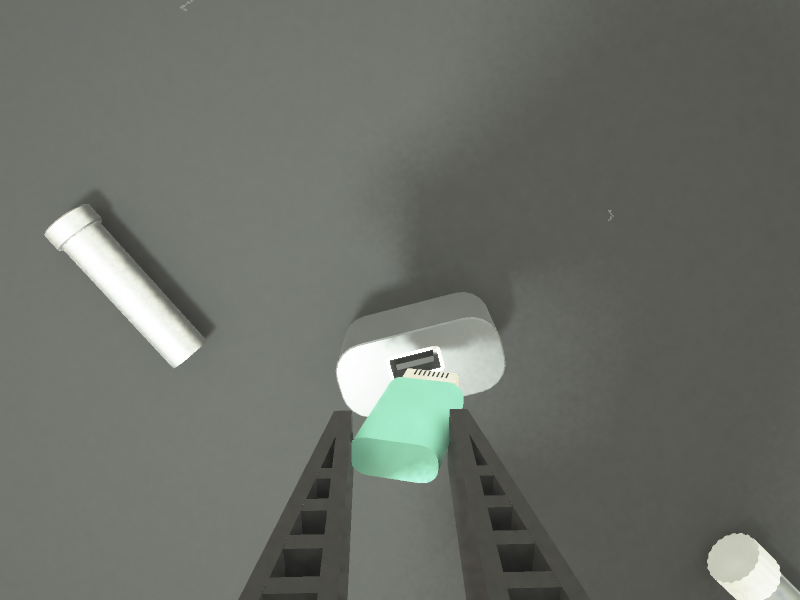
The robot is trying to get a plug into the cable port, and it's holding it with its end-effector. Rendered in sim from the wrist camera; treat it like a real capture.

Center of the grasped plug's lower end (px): x=433, y=380
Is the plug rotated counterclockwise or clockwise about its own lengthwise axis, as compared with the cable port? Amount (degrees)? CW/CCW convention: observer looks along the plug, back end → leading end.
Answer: 15° clockwise
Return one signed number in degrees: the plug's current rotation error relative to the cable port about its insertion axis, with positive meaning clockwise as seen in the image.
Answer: 15
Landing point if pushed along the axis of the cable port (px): x=430, y=358
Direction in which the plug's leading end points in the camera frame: [0.26, -0.31, 0.91]
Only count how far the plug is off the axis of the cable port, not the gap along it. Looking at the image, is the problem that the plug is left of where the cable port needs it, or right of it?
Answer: It's right of it.
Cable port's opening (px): x=415, y=363
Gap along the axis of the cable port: 17.8 mm
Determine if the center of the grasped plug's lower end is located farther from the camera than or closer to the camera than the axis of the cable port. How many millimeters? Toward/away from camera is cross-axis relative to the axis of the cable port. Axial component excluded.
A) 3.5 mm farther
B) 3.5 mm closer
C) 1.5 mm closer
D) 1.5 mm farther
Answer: C
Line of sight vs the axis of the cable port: 21°
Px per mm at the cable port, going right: 3.2
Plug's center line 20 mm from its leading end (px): x=416, y=413
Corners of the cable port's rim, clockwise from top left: x=388, y=360, x=436, y=348, x=441, y=367, x=394, y=379
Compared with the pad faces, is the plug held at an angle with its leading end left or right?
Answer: Right
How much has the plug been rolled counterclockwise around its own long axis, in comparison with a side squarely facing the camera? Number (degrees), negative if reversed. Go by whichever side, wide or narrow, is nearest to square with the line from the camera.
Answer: 23
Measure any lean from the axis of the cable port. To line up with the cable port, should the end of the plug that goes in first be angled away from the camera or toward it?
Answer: away
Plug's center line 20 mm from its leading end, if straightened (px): x=436, y=410
